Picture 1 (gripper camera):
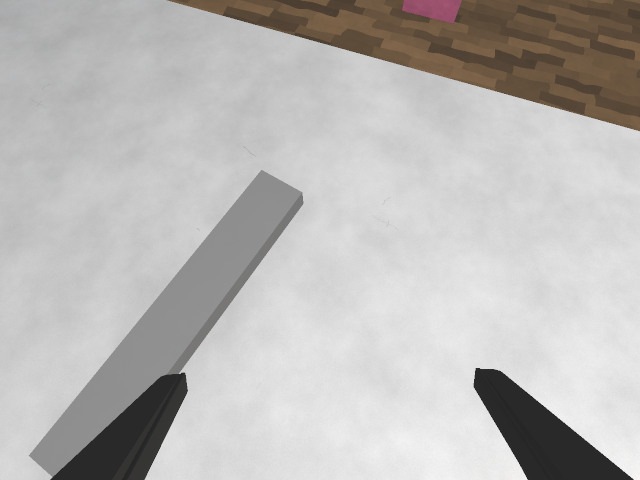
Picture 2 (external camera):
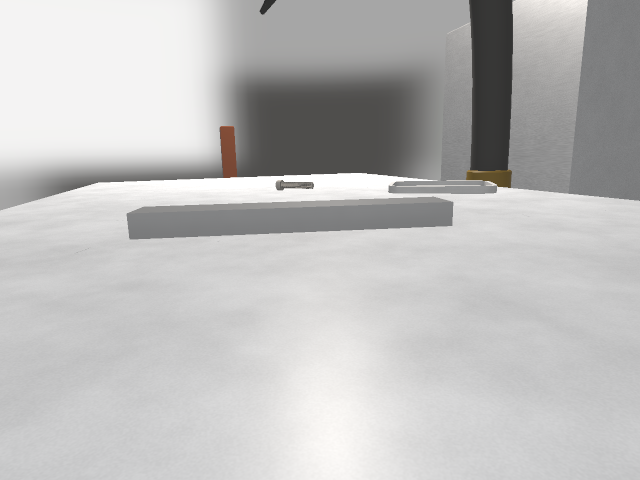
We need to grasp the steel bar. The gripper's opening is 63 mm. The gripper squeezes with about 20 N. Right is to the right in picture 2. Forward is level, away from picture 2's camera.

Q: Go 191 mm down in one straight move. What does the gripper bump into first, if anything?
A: Nothing
